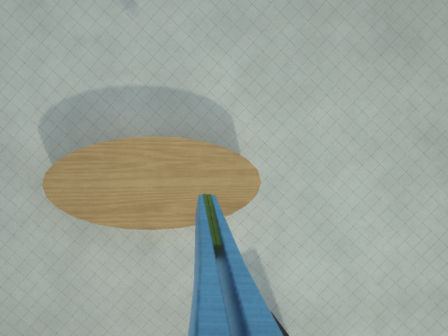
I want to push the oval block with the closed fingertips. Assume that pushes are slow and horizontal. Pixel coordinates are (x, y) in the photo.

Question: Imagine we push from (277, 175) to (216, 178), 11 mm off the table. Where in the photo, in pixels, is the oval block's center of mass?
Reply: (152, 181)

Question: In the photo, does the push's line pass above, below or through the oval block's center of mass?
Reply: Through it

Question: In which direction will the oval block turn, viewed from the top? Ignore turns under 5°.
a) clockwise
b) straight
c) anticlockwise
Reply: b
